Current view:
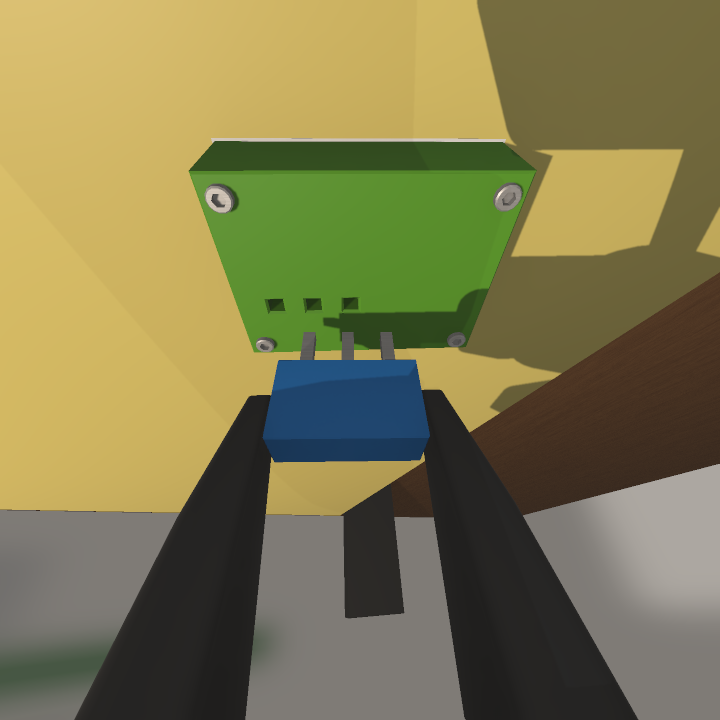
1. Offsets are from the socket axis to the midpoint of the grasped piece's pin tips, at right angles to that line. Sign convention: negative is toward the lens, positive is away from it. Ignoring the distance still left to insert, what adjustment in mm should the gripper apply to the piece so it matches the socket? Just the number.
-5
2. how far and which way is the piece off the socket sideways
11 mm right
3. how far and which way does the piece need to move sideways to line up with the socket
11 mm left
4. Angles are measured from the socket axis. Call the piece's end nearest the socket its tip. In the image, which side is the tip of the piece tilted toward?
Right
